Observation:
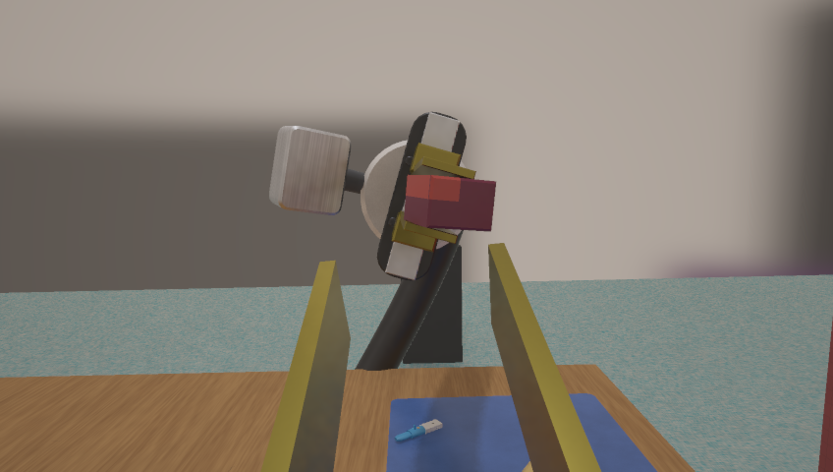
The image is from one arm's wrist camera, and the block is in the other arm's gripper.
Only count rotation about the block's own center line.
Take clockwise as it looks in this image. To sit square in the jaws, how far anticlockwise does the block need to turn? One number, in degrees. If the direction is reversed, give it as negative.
-11
